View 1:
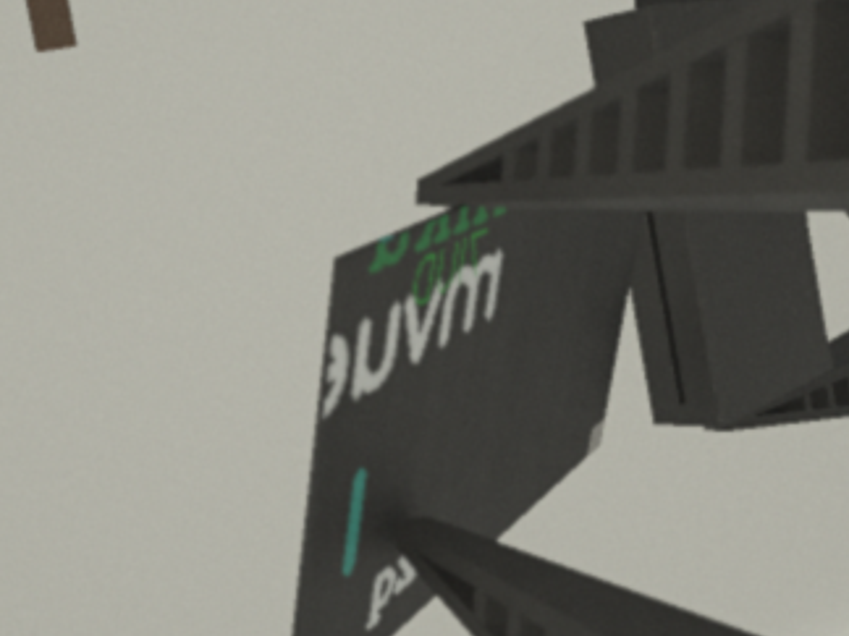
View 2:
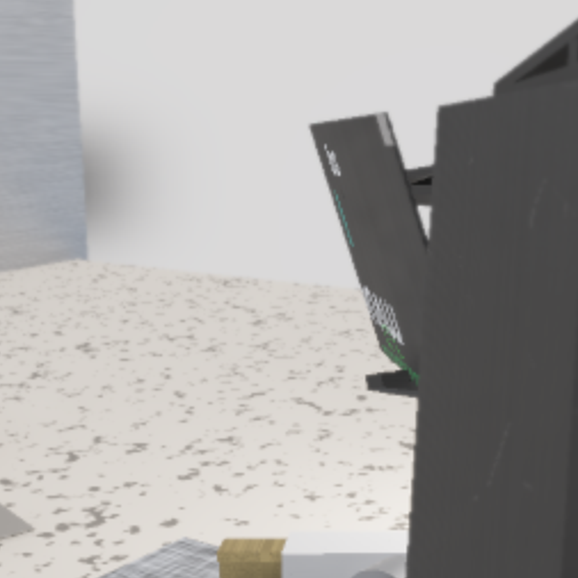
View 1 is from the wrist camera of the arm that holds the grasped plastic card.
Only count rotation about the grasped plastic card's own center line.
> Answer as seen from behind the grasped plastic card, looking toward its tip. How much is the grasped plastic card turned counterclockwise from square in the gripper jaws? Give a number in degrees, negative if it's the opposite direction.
-13

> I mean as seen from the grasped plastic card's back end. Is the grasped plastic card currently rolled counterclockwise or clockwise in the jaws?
Clockwise
